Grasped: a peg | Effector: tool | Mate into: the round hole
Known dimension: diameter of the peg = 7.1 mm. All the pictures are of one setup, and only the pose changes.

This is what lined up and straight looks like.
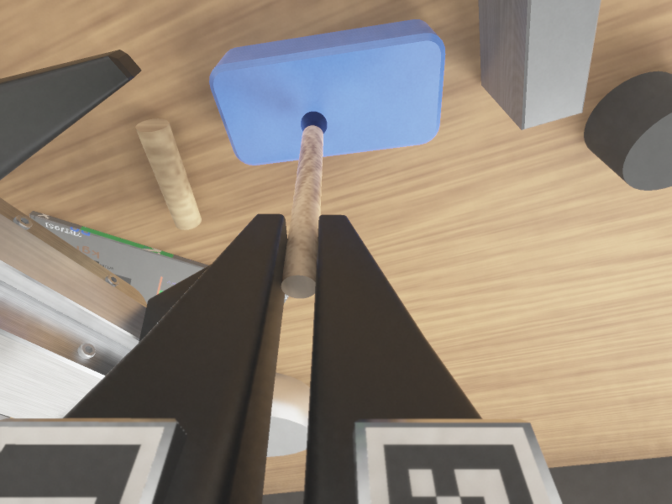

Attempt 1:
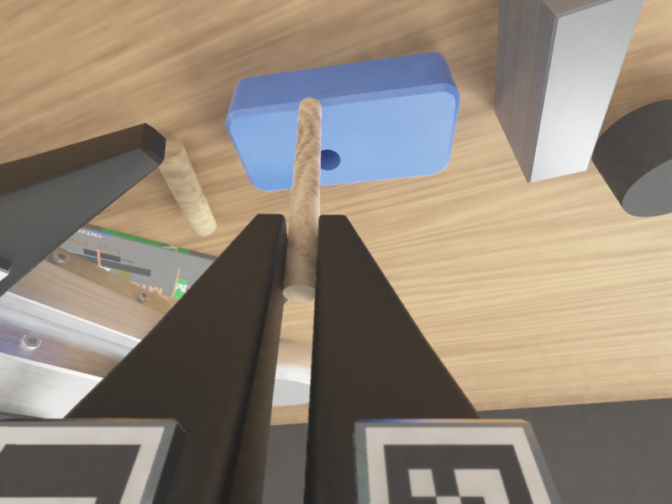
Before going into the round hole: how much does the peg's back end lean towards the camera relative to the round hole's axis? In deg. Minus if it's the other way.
0.3

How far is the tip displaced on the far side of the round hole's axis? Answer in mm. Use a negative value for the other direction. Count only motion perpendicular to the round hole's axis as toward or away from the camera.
-20
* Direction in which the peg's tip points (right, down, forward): [-0.01, -0.82, 0.58]
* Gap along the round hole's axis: 0 mm

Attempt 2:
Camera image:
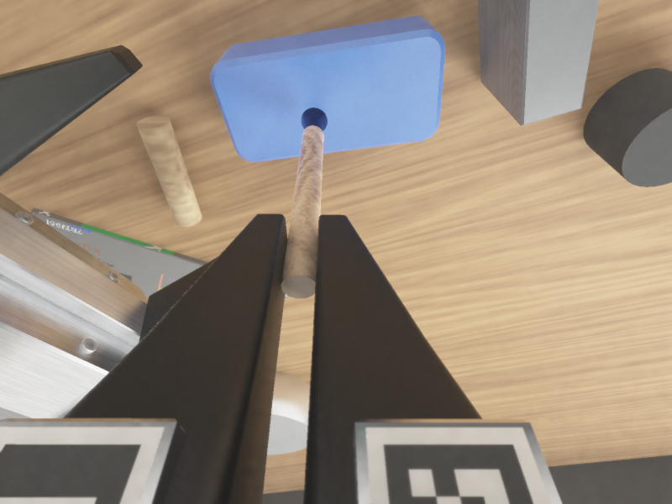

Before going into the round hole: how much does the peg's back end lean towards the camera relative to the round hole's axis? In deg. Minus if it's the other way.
0.0

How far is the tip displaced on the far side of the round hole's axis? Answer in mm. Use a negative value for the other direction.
1
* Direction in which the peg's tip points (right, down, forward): [-0.01, -0.70, 0.71]
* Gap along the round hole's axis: 10 mm

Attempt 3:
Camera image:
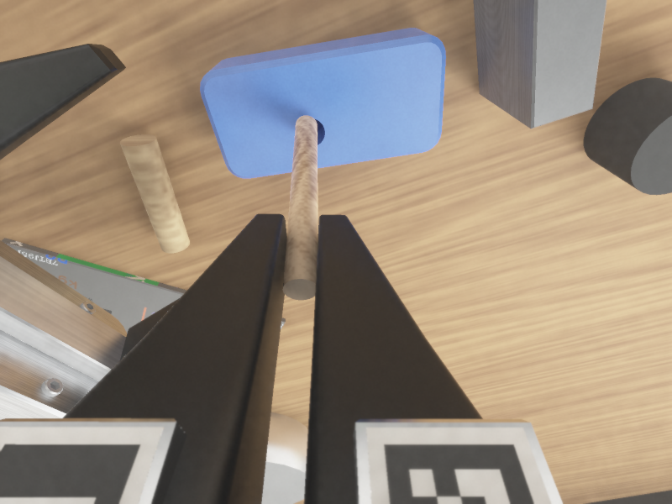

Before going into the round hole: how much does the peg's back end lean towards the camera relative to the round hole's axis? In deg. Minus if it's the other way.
-9.6

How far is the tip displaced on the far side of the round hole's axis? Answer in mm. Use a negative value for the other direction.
-3
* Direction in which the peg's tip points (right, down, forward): [-0.04, -0.75, 0.67]
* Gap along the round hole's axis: 1 mm

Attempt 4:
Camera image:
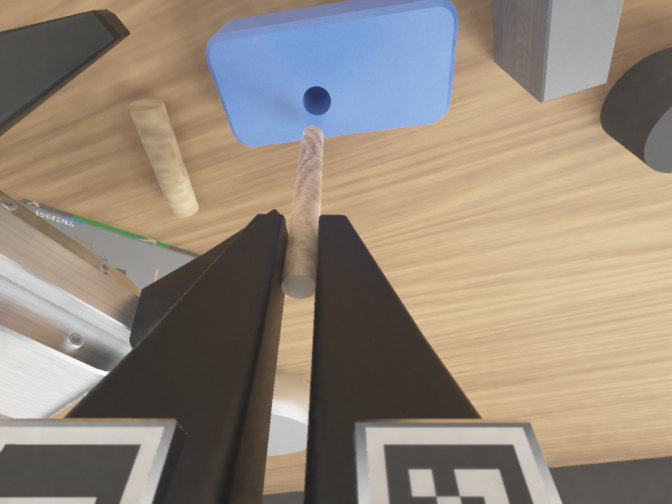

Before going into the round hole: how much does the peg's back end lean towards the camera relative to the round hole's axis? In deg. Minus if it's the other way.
0.0

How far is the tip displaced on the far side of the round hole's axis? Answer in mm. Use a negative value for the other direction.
9
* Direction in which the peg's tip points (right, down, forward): [-0.01, -0.70, 0.71]
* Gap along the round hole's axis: 7 mm

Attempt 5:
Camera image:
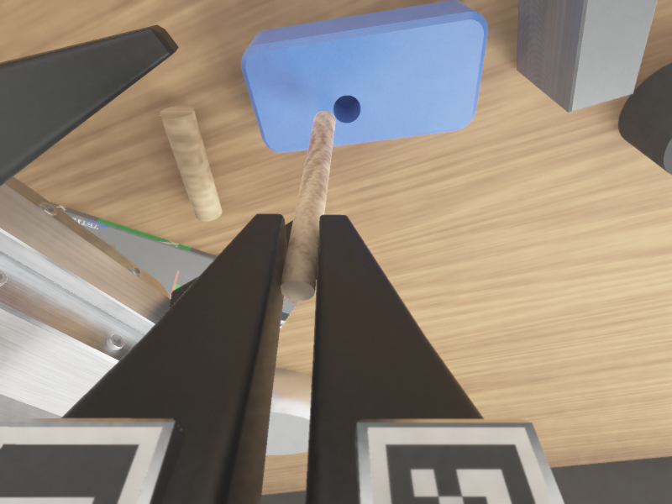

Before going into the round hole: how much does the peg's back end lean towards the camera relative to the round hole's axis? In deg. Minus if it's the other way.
-5.4

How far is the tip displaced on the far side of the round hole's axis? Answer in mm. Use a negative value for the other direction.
0
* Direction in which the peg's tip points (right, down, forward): [0.06, -0.76, 0.64]
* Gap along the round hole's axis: 9 mm

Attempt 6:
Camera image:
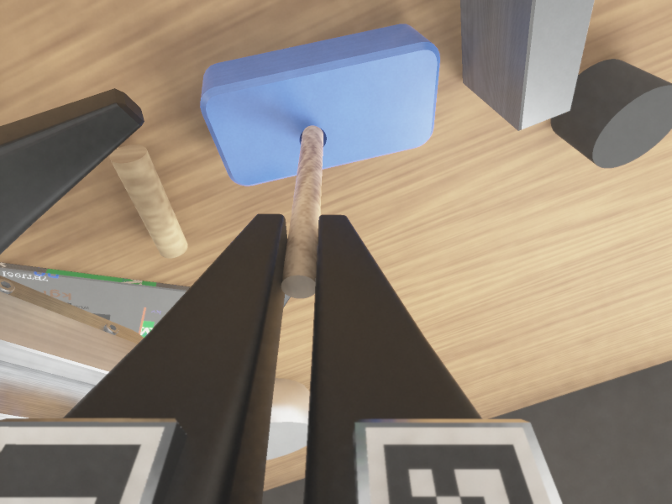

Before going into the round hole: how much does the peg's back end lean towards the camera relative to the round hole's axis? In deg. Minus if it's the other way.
5.9

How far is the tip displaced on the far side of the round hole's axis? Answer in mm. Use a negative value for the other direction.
-2
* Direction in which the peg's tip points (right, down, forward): [-0.01, -0.70, 0.71]
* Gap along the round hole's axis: 2 mm

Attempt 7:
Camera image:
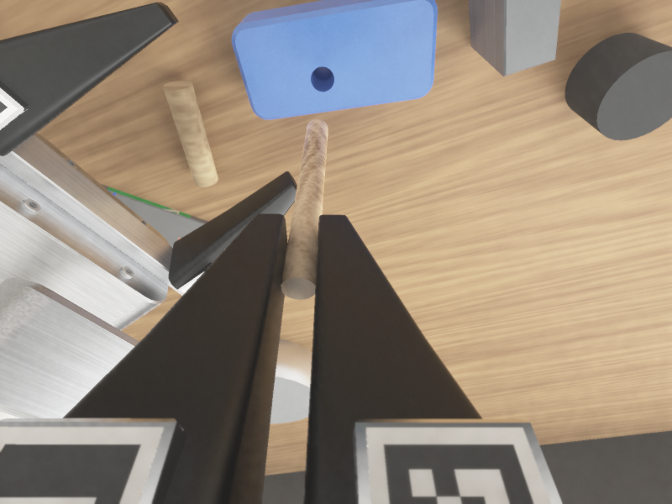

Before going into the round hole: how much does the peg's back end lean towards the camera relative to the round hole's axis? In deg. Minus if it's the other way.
-2.5

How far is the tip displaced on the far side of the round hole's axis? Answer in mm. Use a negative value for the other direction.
4
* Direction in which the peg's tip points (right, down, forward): [0.02, -0.73, 0.68]
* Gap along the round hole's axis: 38 mm
